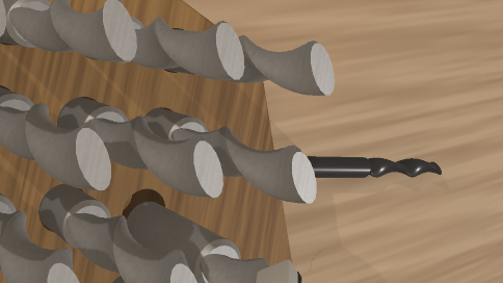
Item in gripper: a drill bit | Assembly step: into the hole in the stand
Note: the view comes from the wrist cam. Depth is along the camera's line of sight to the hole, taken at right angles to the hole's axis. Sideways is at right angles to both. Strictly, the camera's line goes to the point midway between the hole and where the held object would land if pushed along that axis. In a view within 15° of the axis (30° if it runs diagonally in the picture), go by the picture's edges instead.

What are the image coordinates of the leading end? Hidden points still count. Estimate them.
(144, 222)
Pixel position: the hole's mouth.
(144, 212)
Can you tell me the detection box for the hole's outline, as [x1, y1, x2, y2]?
[122, 188, 165, 235]
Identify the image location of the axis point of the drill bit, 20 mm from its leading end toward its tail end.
(179, 243)
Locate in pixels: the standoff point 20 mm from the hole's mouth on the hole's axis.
(178, 230)
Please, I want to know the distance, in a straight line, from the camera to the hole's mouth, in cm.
21.1 cm
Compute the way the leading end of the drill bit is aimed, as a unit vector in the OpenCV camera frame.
[-0.60, 0.00, 0.80]
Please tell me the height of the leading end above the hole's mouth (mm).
4
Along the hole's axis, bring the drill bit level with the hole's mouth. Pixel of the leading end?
(137, 218)
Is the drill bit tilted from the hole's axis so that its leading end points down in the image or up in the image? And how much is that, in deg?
0°
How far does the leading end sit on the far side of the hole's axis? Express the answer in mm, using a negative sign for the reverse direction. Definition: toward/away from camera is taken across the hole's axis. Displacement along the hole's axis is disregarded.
-1
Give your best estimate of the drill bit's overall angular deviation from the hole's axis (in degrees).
0
